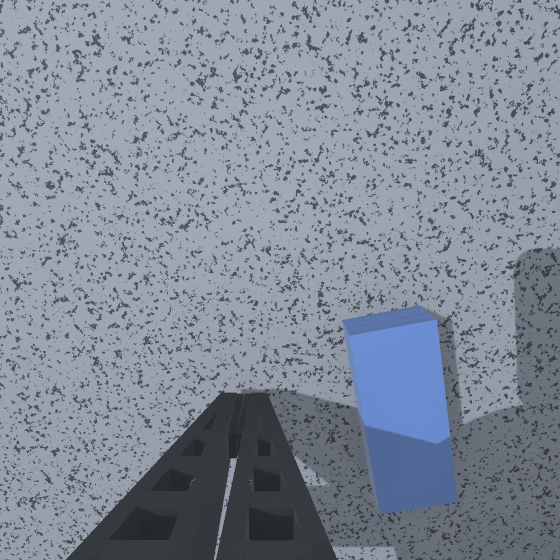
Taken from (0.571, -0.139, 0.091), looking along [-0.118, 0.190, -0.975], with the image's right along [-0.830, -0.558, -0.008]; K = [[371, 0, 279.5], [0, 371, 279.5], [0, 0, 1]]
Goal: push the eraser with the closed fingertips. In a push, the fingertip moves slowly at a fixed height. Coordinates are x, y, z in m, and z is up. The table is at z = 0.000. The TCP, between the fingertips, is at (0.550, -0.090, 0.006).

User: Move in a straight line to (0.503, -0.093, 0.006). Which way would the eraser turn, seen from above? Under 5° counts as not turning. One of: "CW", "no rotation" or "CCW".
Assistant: CCW
